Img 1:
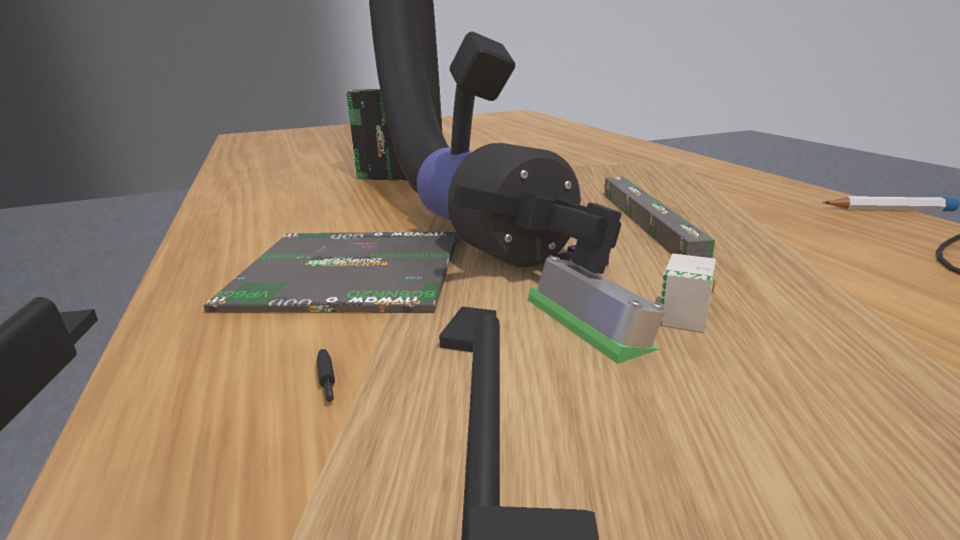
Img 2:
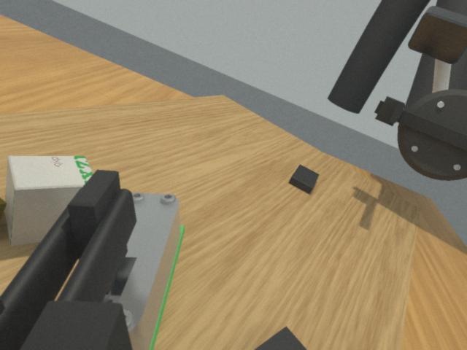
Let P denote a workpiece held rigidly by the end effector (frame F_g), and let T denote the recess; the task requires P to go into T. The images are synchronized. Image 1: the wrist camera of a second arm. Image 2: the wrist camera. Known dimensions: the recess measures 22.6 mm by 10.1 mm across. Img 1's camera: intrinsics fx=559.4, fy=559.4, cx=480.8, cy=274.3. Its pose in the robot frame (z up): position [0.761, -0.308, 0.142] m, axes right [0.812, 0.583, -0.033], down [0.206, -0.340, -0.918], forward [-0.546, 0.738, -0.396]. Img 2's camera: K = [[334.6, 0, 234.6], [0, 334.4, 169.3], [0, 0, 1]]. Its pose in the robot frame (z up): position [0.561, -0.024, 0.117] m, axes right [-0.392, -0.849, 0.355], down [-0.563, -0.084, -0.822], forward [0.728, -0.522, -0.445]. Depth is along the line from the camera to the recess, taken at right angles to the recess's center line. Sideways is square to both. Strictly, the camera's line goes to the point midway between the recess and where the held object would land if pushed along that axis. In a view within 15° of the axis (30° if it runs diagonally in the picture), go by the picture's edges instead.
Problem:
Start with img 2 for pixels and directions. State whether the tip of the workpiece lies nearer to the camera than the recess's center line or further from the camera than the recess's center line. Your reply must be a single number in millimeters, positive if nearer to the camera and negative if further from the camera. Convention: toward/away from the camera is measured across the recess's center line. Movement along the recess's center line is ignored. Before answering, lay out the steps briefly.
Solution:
Img 2: leading end at (108, 272), recess at (112, 280)
Img 1: leading end at (586, 267), recess at (582, 271)
Let g be the gap along the axis, d the offset away from img 2's camera, and s the offset to the right in img 2
s ≈ -0.7 mm
In img 2 it looks 2.8 mm out along the axis: 0.73 g + 0.69 d = 2.8
In img 1 it looks 2.7 mm out along the axis: 0.98 g - 0.06 d - 0.17 s = 2.7
Solving: g = 2.7 mm, d = 1.2 mm
Answer: -1.2
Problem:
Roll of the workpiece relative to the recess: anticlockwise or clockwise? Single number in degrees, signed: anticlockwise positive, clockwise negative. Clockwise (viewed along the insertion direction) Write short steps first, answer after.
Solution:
Across its leading end, its midline runs from (99, 271) to (116, 272)
Matched to the recess, that would run from (99, 271) to (116, 272)
So it's rolled about 0°
Answer: 0
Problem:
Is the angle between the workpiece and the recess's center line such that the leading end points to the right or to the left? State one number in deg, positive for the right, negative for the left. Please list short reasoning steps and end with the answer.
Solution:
Leading end at (108, 272)
30 mm back along its center line: (96, 196)
If it were straight, that would be at (93, 196)
The difference has a component of 3.3 px to the right
At about 3.69 px/mm, that's 3.3 / 3.69 = 0.9 mm
Its back end leans asin(0.9 / 30) = 2° that way, so its leading end points to the left
Answer: -2
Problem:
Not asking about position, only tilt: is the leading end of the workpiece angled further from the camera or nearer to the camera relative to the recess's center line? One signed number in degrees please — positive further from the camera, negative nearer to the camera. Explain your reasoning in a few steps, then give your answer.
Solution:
If it were straight, the workpiece would be seen about 48° from end-on
It's seen about 47° from end-on
Its back end leans 48 - 47 = 1° nearer to the camera, so its leading end points further from the camera
Answer: 1
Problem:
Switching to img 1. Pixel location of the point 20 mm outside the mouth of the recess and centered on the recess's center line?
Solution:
(594, 236)
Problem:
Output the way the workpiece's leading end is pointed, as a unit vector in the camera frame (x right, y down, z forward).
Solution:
[-0.23, 0.94, 0.25]
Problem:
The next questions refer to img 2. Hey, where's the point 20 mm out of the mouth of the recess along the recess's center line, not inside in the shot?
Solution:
(103, 232)
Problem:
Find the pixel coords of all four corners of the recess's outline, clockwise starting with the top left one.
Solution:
(109, 256), (137, 257), (115, 308), (82, 307)
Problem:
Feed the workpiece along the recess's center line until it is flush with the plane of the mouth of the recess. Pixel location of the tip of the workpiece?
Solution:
(109, 278)
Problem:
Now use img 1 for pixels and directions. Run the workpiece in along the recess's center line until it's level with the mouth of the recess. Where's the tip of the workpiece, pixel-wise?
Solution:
(585, 272)
